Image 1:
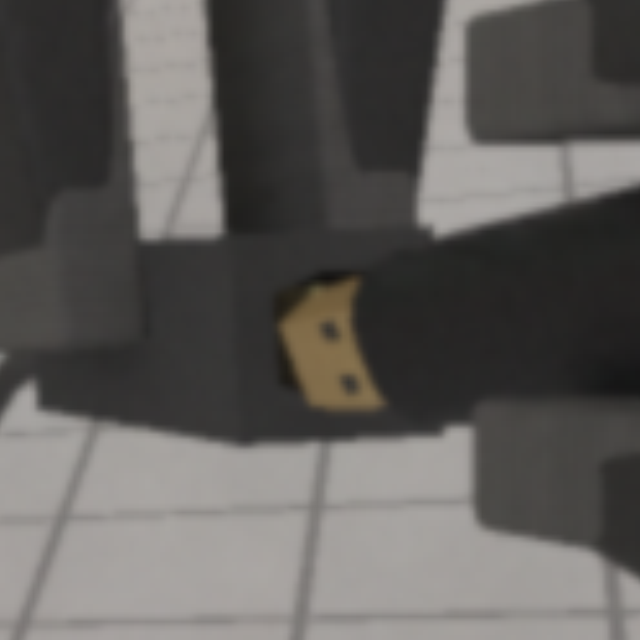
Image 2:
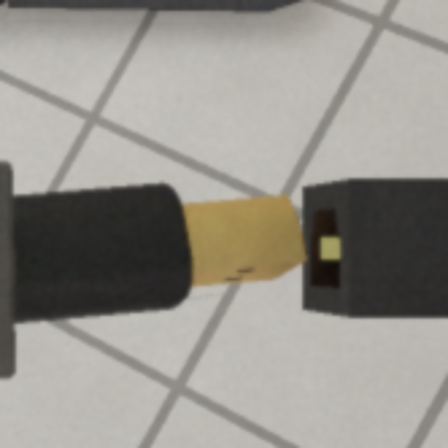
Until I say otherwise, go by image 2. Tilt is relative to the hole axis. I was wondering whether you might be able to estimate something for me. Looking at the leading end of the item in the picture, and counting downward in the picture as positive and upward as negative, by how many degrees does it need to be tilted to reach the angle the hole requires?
+5°
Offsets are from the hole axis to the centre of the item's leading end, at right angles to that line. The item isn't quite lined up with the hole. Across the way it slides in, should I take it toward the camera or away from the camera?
toward
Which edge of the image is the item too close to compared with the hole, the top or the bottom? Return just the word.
top
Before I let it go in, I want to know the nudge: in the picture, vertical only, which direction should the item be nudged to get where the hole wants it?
Down
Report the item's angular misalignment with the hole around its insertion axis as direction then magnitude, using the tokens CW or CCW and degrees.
CCW 15
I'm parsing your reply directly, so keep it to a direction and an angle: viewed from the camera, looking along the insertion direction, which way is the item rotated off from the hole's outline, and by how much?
counterclockwise 15°
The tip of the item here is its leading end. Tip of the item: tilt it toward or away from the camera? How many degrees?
Toward, 7°
